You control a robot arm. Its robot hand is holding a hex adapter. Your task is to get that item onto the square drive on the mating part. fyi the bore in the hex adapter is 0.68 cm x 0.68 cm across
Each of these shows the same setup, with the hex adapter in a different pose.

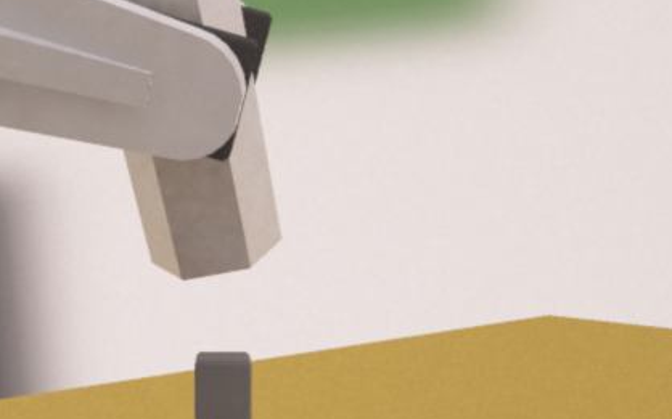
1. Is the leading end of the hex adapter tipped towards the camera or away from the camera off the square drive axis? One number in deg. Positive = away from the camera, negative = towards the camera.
18
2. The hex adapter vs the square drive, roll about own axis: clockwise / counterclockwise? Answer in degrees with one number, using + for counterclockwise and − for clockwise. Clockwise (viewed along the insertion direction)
-2
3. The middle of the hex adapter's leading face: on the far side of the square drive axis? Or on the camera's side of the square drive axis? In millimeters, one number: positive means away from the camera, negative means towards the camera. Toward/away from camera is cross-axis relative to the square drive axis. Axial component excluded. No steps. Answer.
-2.4
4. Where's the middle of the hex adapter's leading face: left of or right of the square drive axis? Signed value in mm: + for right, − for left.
-0.7

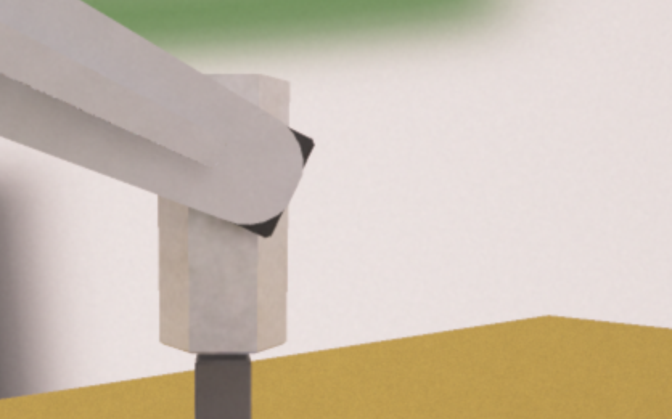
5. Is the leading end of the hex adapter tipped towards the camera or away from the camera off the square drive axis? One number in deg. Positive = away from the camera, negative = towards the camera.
0
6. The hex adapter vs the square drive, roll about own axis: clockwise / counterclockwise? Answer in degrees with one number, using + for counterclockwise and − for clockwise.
0
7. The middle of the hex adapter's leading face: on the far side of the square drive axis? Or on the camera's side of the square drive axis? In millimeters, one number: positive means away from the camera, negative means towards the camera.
0.0
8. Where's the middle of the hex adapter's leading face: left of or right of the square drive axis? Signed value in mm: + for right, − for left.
0.0

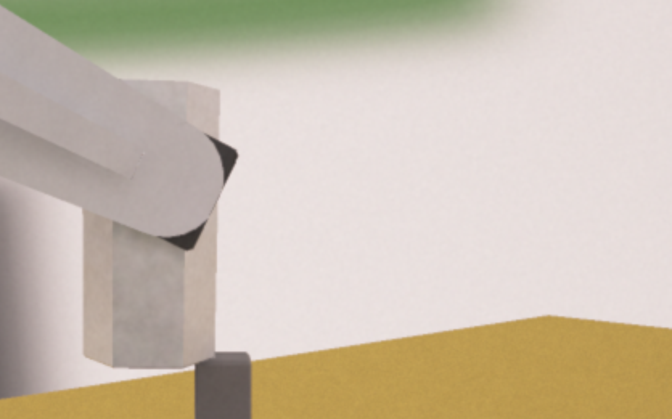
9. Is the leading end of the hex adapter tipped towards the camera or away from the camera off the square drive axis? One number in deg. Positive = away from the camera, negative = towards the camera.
0
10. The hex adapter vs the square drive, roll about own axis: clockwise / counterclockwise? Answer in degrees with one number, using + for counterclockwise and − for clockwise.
3
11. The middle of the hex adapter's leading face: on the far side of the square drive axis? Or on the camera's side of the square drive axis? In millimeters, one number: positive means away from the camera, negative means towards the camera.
-2.9
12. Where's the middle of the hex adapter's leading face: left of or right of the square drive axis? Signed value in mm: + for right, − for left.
-8.3

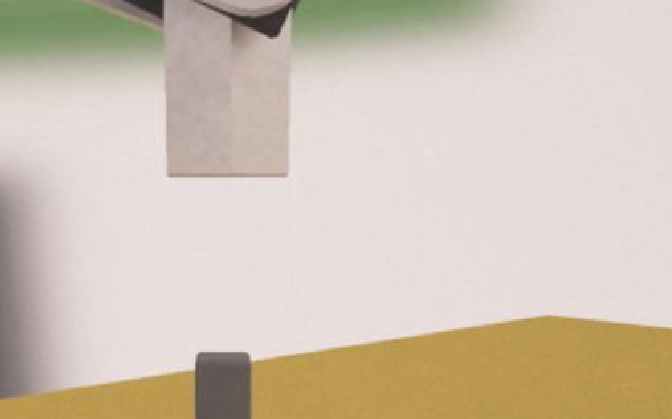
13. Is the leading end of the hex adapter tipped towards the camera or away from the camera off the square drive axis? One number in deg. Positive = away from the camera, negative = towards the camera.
2
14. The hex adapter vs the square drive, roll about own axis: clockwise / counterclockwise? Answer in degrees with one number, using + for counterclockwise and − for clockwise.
-27
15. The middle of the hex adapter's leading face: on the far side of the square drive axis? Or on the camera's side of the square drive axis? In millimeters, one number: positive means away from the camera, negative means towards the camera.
-3.6
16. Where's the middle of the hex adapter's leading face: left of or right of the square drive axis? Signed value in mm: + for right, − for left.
0.3

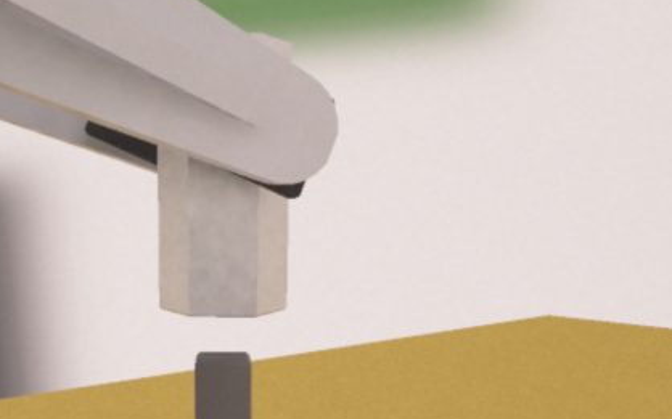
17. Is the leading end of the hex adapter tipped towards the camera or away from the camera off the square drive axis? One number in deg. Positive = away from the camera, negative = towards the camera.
0
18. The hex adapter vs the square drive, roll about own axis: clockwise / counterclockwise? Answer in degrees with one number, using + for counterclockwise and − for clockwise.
0
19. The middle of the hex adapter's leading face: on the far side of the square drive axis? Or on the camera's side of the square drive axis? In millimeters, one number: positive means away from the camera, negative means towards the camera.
0.0
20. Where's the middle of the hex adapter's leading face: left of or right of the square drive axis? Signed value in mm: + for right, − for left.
0.0
